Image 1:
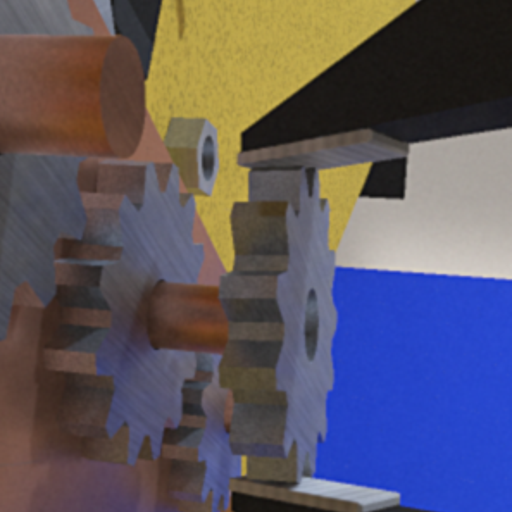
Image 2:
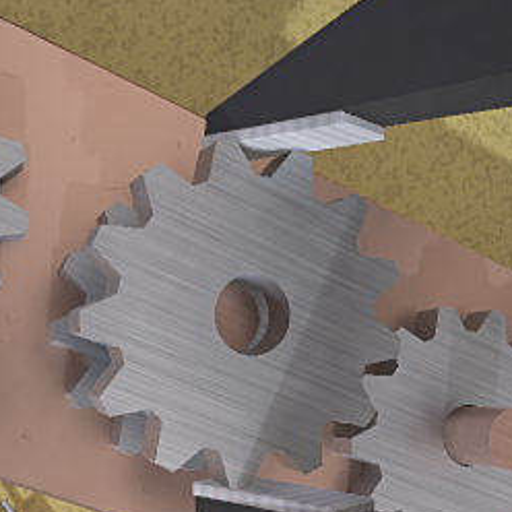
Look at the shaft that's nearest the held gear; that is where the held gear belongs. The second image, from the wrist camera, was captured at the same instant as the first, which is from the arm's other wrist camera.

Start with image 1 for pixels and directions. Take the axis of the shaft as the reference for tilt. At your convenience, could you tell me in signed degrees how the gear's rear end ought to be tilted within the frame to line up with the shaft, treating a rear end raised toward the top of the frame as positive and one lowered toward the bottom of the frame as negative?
-4°
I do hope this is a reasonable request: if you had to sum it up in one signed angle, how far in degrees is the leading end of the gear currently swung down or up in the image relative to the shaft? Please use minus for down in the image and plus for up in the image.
-4°
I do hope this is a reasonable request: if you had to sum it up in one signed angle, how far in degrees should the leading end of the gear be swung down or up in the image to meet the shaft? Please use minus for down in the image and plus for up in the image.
+4°
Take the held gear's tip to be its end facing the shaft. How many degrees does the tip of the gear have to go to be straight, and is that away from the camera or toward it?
2°, toward the camera
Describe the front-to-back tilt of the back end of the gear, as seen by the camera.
Leaning toward the camera
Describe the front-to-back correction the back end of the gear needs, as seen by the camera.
Leaning away from the camera
